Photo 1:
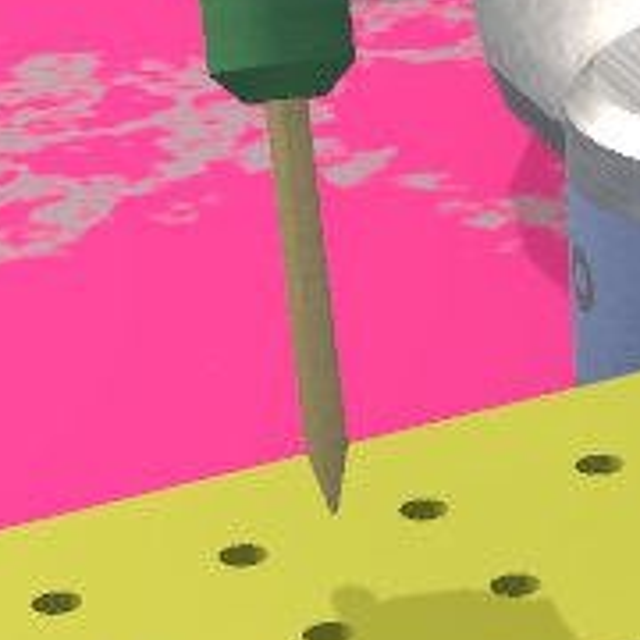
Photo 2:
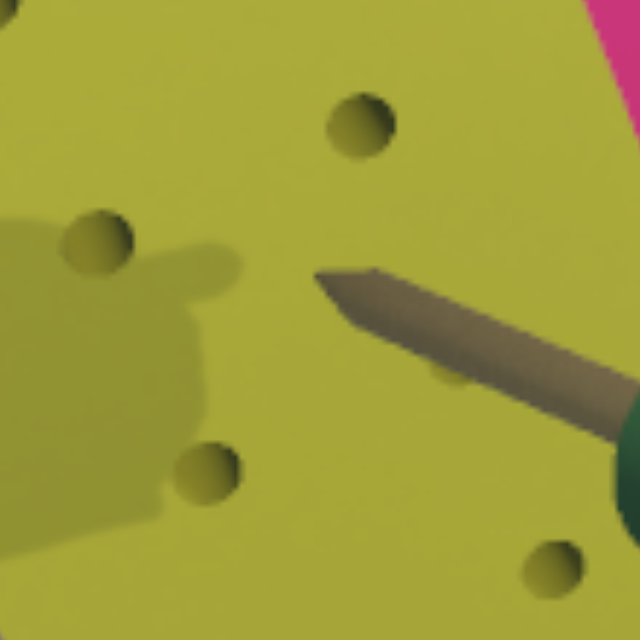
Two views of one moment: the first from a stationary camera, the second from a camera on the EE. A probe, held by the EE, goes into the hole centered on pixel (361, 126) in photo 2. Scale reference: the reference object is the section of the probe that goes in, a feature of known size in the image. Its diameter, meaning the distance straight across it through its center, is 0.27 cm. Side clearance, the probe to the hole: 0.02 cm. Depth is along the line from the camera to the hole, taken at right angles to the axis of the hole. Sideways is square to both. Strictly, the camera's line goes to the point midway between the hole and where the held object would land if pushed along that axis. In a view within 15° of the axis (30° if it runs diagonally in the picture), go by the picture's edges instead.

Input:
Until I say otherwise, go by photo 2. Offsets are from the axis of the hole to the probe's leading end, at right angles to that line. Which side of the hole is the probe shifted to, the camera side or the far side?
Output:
The far side, 4 mm.
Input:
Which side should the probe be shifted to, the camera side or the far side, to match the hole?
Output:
The camera side, 4 mm.
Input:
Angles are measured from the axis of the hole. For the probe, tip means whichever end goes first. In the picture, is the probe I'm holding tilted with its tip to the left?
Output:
Yes
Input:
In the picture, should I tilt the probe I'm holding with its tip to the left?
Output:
No
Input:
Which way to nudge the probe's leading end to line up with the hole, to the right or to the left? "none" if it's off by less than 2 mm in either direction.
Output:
right
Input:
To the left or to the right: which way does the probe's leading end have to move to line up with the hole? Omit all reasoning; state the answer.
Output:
right
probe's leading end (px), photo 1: [334, 513]
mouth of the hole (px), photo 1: [243, 555]
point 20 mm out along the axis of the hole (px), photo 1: [221, 254]
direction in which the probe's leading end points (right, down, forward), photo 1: [0.11, 0.99, -0.07]
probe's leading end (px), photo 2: [318, 276]
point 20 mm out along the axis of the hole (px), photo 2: [452, 276]
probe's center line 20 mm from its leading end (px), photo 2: [592, 397]
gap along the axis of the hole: 4 mm
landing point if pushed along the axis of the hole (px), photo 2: [304, 249]
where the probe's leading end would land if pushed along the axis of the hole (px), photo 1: [337, 566]
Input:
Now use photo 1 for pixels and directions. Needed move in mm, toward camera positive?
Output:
-2 mm
